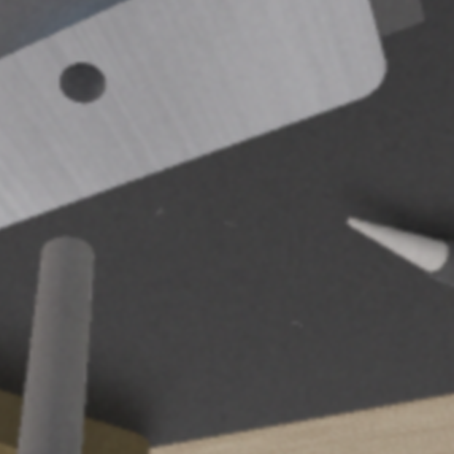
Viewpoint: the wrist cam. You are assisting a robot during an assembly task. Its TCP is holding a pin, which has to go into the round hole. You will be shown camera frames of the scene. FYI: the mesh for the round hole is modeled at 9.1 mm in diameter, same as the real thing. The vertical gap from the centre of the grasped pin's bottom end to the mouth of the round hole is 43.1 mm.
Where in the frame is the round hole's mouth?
(82, 83)
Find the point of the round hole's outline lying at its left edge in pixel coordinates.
(58, 80)
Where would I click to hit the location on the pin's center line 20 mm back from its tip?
(57, 364)
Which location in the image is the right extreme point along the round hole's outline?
(106, 85)
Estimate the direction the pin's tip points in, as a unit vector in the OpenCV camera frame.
[0.06, -0.78, 0.62]
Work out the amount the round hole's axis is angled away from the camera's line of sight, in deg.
35
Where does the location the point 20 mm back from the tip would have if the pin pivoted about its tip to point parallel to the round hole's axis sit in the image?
(58, 361)
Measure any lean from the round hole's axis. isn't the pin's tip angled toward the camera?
yes
